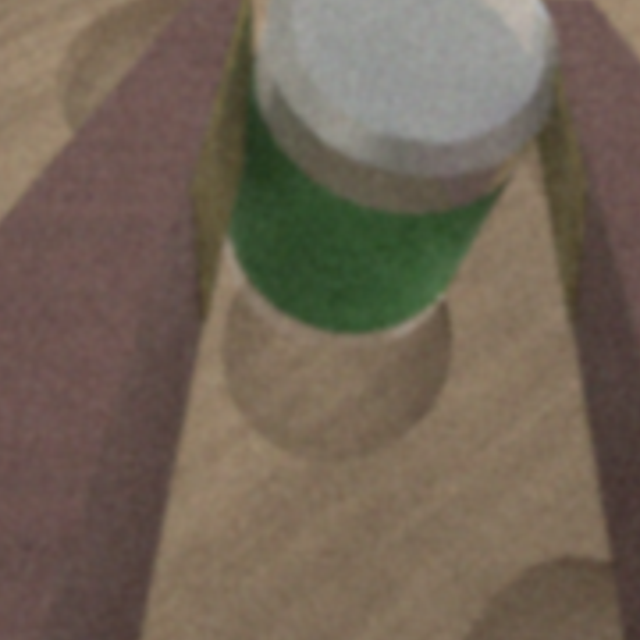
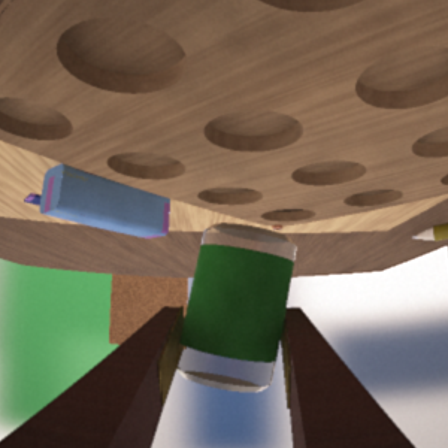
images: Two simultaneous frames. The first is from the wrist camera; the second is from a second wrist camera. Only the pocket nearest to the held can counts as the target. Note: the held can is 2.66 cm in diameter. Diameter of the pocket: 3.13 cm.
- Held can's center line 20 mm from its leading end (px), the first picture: (371,154)
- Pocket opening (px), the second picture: (253,133)
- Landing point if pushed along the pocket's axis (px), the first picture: (345,343)
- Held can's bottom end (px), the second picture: (251,233)
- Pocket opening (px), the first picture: (337,338)
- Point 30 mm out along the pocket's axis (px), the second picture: (255,228)
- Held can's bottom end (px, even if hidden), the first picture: (339,239)
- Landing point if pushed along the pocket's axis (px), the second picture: (250,132)
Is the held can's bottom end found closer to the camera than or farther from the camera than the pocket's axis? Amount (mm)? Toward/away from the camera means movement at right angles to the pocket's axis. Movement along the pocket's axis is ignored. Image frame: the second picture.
0.8 mm closer
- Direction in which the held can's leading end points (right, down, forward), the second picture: [0.19, -0.88, 0.43]
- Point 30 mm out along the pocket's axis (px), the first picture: (330,239)
